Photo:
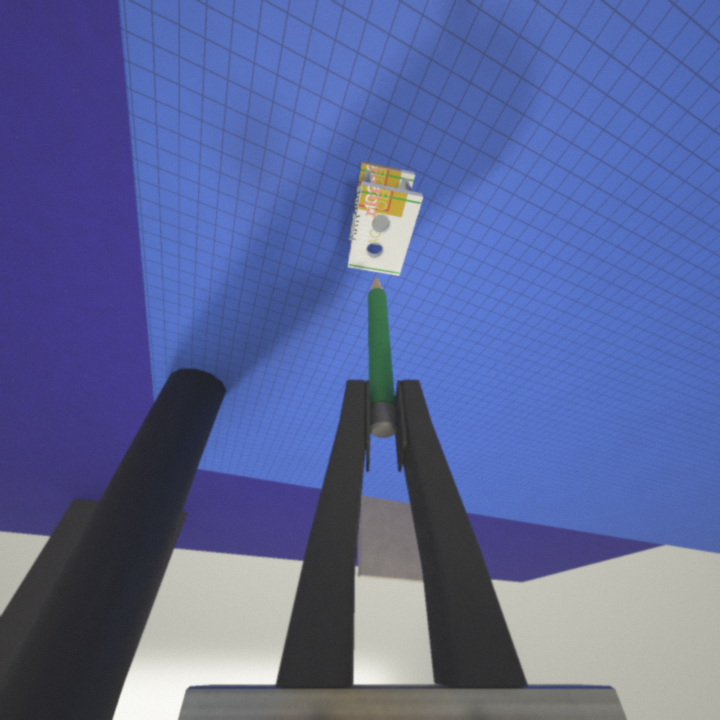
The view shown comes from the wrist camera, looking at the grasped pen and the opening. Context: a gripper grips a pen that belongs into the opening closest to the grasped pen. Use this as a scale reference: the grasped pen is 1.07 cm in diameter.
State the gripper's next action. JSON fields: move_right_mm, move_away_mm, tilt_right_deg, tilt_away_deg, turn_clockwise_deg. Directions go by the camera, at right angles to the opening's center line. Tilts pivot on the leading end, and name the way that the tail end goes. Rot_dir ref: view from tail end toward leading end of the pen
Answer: {"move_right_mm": 0.0, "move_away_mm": 0.0, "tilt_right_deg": 0, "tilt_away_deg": 0, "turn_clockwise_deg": 0}

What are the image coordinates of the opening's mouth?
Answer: (374, 250)

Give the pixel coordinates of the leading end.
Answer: (376, 276)

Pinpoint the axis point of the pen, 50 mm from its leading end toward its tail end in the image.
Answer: (378, 329)

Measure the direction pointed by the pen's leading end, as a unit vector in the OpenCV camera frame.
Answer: [0.00, -0.71, 0.71]

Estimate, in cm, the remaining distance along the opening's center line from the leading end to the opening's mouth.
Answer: 3.3 cm

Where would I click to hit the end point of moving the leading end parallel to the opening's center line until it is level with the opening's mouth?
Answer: (374, 250)
